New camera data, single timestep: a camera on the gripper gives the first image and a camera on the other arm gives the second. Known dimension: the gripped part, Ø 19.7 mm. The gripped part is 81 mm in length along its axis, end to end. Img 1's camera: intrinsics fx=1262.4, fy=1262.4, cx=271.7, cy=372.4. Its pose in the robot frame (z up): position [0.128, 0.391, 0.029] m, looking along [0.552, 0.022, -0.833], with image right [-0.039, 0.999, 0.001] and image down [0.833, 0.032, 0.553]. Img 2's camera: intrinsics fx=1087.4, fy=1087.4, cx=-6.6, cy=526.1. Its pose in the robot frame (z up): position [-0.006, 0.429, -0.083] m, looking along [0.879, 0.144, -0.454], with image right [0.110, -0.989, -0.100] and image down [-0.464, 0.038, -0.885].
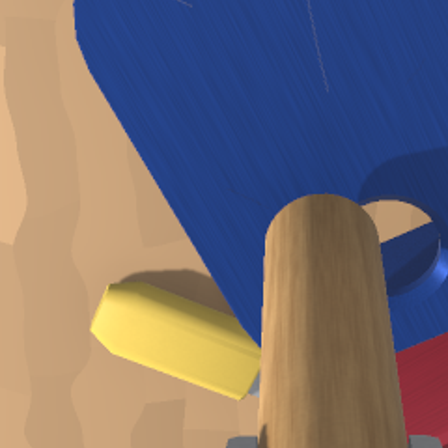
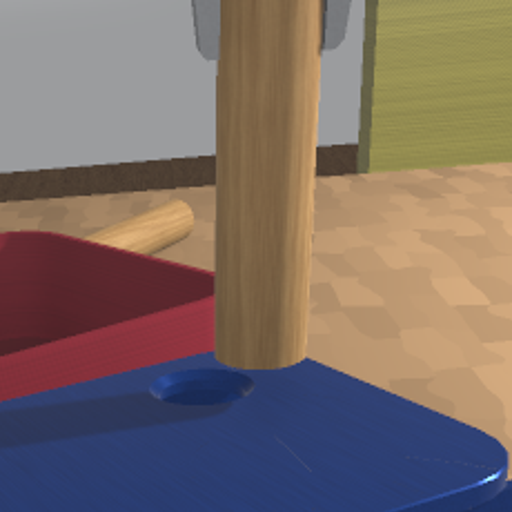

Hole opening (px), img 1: [386, 255]
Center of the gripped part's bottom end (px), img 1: [322, 246]
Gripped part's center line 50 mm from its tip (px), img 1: [330, 406]
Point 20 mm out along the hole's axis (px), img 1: [396, 311]
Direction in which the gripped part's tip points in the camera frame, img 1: [0.01, -0.53, 0.85]
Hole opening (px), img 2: [201, 386]
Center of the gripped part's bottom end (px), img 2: [259, 353]
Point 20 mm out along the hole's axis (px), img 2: [200, 301]
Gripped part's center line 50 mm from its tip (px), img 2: [266, 114]
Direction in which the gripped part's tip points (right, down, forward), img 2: [0.09, 0.87, 0.48]
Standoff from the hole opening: 9 mm
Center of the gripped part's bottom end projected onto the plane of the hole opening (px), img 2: [259, 392]
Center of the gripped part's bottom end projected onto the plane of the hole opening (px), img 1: [320, 222]
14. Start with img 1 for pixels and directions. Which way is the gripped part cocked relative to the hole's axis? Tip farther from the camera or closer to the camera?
Farther
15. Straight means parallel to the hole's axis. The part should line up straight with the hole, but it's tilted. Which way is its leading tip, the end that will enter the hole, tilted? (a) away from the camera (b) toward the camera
a
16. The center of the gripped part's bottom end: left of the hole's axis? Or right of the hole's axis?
Left
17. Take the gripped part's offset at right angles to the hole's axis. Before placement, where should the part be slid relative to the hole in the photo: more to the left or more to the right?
It should be slid more to the right.
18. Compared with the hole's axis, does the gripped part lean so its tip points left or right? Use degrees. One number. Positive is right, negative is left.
0
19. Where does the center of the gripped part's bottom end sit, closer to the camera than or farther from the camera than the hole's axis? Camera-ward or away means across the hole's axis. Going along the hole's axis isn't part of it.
Closer
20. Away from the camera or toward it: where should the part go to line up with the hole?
Away from it
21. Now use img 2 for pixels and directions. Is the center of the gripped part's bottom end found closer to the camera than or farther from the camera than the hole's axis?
Closer
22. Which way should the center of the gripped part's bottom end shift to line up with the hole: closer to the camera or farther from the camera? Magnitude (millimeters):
Farther, 5 mm
